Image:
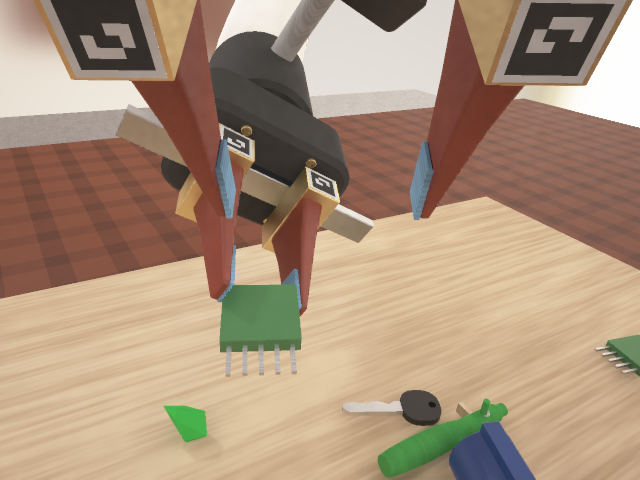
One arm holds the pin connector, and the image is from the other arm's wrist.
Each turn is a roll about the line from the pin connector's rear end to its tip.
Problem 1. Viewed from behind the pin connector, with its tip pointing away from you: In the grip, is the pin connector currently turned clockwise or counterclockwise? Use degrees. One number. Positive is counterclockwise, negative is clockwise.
-28.3
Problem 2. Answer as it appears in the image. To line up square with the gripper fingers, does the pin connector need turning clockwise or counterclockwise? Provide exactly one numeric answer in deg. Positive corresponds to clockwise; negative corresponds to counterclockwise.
28.3
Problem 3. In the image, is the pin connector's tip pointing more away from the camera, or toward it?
toward
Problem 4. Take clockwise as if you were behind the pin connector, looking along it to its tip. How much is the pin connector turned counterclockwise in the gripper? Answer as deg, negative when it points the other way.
-28.3
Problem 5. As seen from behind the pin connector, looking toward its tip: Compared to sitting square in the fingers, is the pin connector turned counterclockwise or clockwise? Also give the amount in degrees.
28.3 degrees clockwise
